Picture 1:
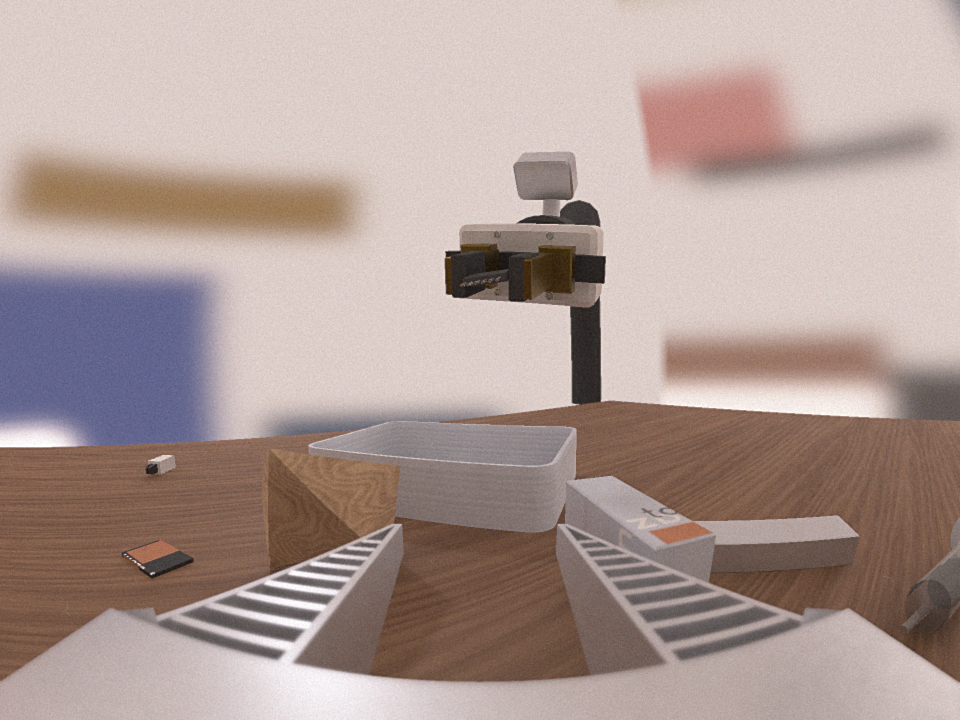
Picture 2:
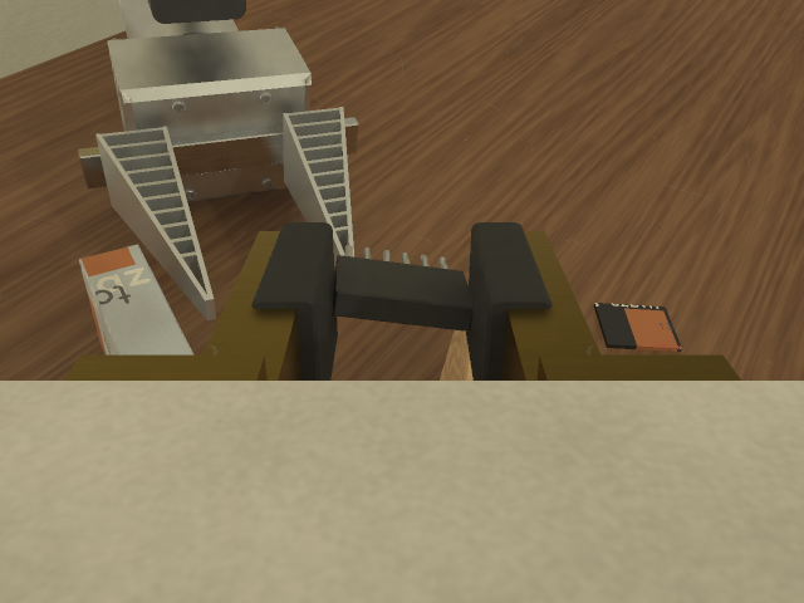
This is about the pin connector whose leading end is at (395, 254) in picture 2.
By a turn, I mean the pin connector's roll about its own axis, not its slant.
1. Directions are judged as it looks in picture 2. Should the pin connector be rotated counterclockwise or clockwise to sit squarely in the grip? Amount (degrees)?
9.6° counterclockwise

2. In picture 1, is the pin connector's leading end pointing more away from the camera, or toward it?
Toward

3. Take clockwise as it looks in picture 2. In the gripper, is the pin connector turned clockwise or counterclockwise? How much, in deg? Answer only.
9.6° clockwise

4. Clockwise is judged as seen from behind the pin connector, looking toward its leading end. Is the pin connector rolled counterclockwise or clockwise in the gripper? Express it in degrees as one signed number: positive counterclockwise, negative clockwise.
-9.6

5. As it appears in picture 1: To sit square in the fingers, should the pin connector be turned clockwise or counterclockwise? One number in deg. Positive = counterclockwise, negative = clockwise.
-9.6
